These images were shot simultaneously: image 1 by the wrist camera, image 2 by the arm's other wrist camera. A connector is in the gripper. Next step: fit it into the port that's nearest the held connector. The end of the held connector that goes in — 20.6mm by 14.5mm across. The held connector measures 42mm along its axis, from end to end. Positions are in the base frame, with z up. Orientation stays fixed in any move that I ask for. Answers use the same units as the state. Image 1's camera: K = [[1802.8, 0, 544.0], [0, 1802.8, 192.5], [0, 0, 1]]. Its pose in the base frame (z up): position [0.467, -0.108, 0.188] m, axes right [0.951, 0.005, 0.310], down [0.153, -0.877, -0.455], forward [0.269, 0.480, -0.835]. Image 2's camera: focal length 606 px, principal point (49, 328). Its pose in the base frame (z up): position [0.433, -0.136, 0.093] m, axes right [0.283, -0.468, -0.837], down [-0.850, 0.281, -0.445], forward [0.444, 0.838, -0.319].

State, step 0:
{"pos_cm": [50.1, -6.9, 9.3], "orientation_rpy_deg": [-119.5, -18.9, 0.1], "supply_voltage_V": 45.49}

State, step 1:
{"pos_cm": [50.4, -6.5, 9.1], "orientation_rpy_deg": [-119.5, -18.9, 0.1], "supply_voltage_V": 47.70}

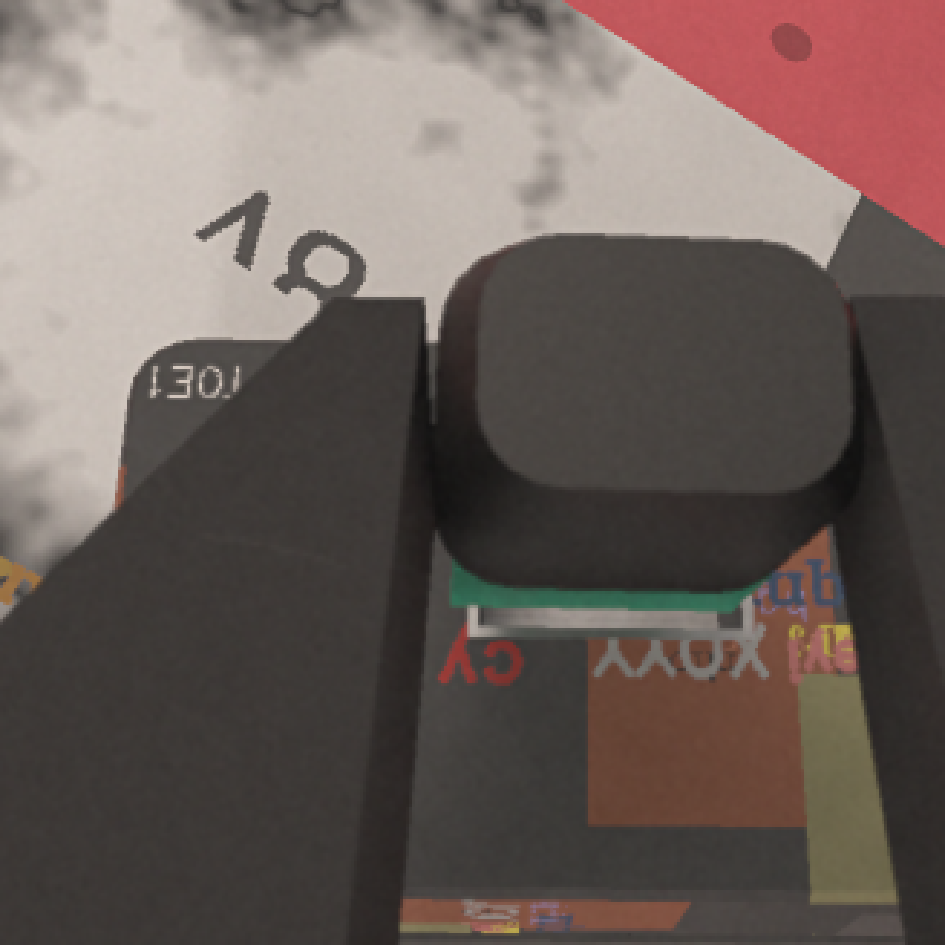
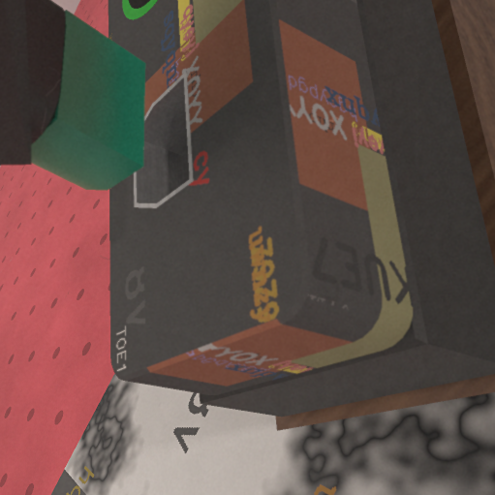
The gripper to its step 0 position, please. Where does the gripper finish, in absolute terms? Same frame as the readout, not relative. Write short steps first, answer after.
Now at [50.4, -6.5, 9.1]
Move by [-0.3, -0.4, 0.2]
x: 50.4 - 0.3 = 50.1
y: -6.5 - 0.4 = -6.9
z: 9.1 + 0.2 = 9.3
Final answer: [50.1, -6.9, 9.3]
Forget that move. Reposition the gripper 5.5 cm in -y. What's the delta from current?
[0.0, -5.5, 0.0]
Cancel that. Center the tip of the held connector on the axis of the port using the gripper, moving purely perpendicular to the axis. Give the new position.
[50.6, -6.4, 9.2]
